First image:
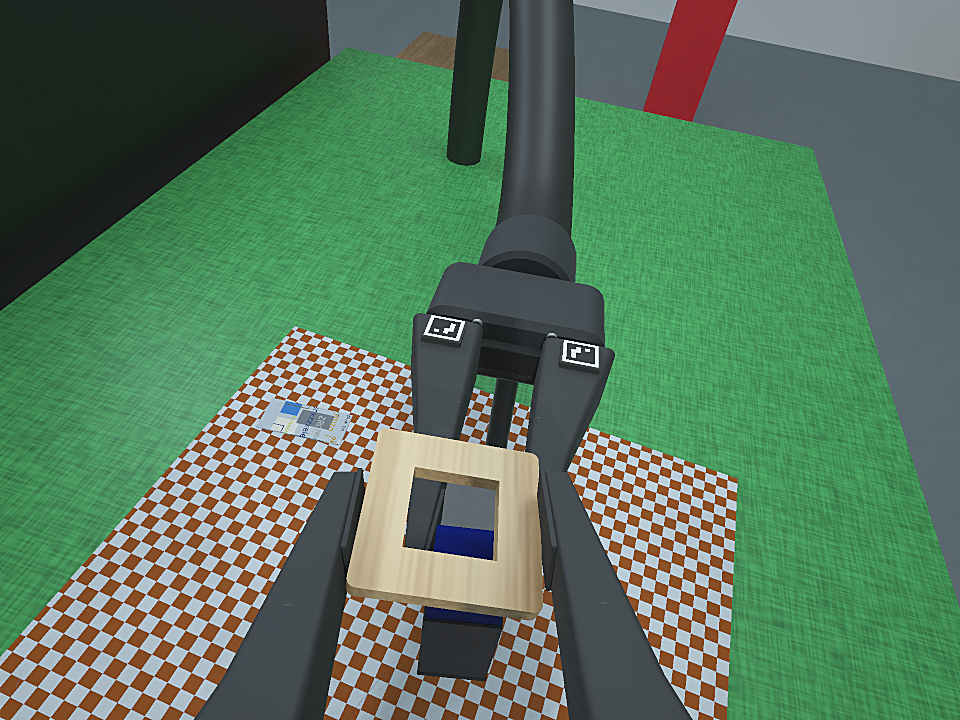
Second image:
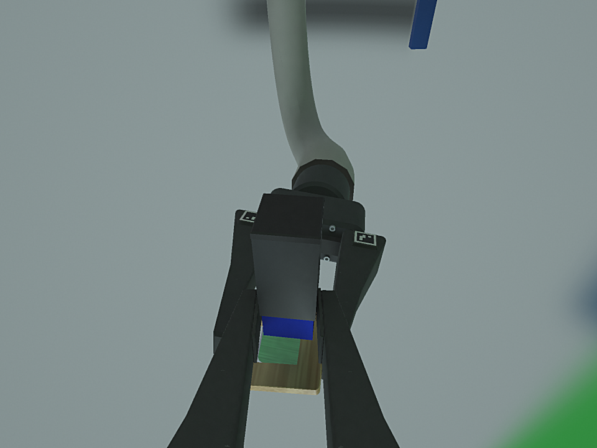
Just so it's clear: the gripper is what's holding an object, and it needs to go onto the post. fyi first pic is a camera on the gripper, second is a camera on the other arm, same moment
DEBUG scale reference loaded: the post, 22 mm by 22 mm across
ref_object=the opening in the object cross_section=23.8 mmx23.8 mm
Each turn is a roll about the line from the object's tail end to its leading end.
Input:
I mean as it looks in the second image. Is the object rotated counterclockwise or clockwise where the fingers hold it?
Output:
counterclockwise
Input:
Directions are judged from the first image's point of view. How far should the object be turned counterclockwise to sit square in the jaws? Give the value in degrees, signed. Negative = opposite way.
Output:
4
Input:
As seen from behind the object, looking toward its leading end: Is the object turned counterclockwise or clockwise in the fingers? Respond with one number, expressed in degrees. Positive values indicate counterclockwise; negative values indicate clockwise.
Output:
-4
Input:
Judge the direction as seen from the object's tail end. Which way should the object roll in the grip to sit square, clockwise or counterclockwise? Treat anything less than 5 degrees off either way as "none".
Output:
none
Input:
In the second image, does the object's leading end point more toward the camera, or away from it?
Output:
toward
